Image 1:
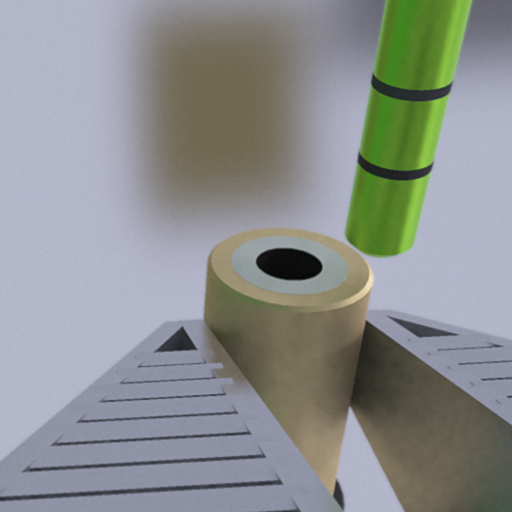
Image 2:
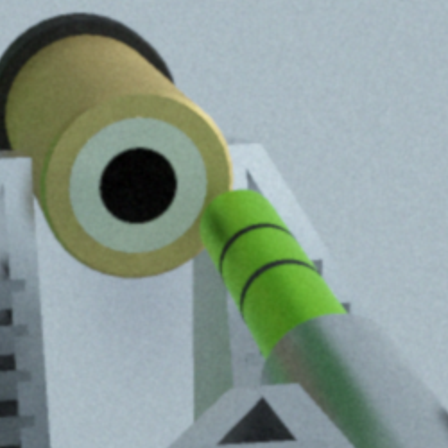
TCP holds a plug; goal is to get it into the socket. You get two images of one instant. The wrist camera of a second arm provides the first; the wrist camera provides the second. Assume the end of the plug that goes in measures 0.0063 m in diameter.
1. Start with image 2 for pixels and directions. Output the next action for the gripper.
Tilt the plug's tail end 5° toward the top of the picture, pivoting on its tip. Shift the plug 8 mm left and 2 mm toward the top of the picture. Then guide it straight in.

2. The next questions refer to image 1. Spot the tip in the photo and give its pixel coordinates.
(377, 244)

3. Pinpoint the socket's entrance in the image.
(288, 264)

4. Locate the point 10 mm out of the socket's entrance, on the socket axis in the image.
(300, 173)

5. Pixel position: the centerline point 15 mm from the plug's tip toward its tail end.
(407, 101)

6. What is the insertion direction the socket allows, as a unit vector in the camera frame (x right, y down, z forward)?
[0.03, 0.86, 0.52]

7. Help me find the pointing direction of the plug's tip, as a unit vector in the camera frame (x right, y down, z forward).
[0.05, 0.80, 0.59]

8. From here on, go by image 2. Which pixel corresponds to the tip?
(236, 222)

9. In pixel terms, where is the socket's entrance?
(138, 185)

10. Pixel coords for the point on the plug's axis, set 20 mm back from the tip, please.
(295, 319)

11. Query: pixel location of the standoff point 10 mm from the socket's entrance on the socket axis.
(160, 215)

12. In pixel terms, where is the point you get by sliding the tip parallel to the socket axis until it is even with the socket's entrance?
(227, 212)

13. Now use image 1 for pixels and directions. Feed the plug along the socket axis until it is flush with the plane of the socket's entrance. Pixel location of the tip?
(372, 274)
